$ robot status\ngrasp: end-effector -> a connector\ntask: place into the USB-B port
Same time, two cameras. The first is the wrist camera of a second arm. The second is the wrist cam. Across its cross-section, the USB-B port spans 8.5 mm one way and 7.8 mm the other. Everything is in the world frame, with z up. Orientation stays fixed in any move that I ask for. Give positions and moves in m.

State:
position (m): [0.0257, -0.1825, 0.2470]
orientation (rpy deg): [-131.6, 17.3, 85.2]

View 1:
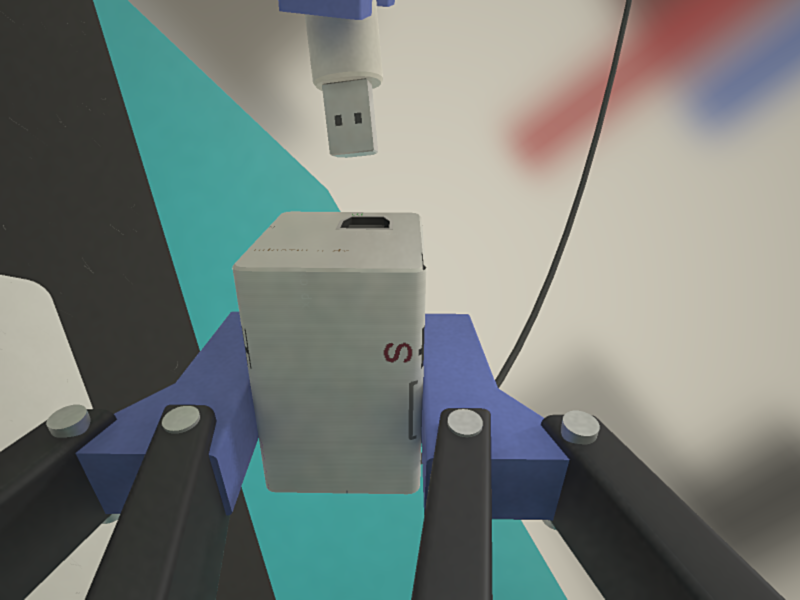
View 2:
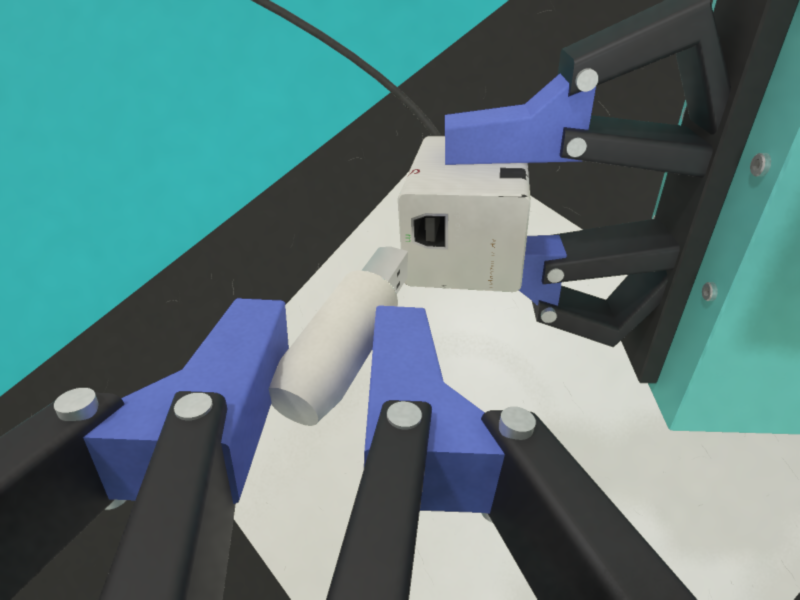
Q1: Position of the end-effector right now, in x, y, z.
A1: [0.0257, -0.1825, 0.2470]
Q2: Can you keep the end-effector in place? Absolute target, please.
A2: [0.0257, -0.1825, 0.2470]
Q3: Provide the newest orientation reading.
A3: [-131.6, 17.3, 85.2]
